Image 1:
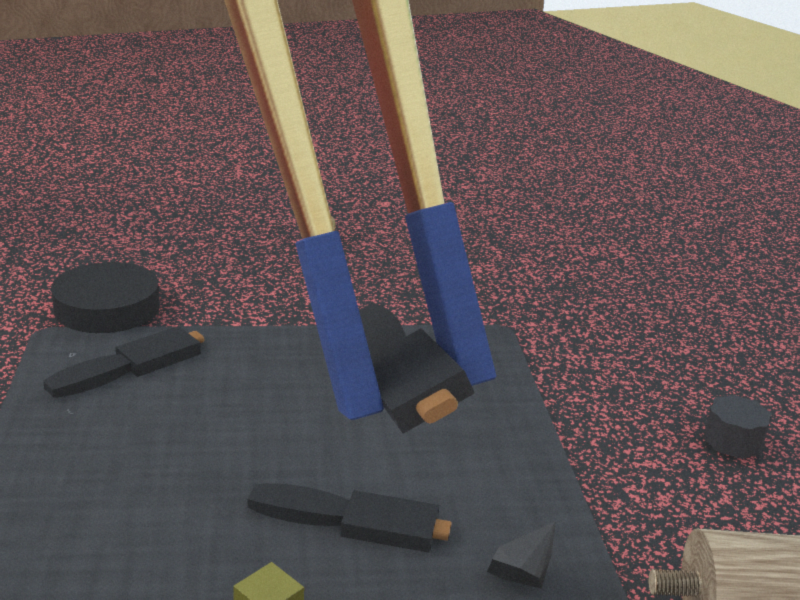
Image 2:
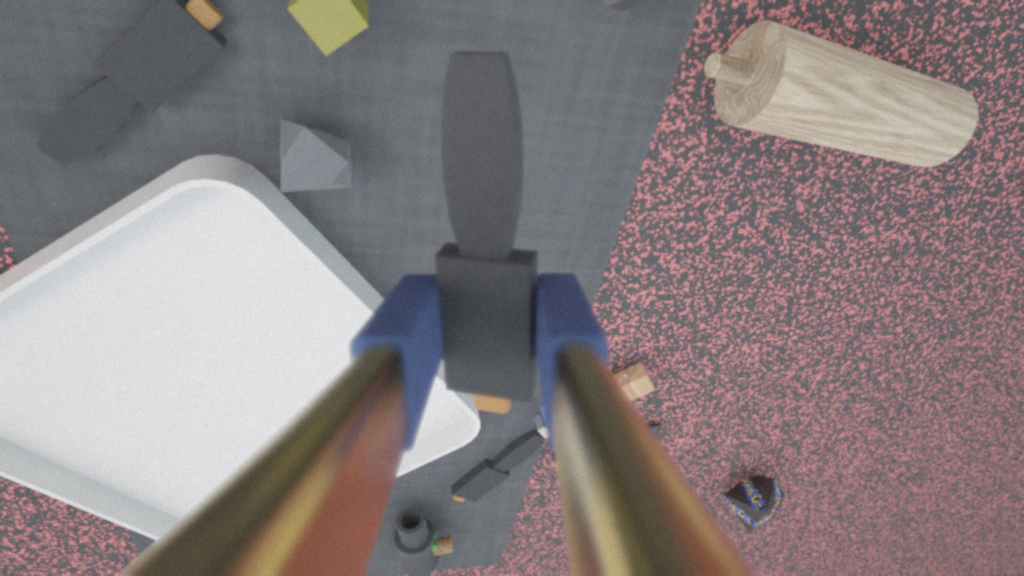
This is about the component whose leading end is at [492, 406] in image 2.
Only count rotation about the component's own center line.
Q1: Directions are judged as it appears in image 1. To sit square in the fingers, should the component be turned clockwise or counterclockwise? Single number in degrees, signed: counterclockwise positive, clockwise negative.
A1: -14.1

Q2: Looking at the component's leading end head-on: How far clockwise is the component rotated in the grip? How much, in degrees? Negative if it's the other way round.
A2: -14.1

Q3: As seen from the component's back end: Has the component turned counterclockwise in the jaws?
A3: No

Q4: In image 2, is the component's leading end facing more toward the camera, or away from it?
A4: Away

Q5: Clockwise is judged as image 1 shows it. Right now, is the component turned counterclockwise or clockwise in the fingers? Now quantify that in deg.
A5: 14.1 deg counterclockwise
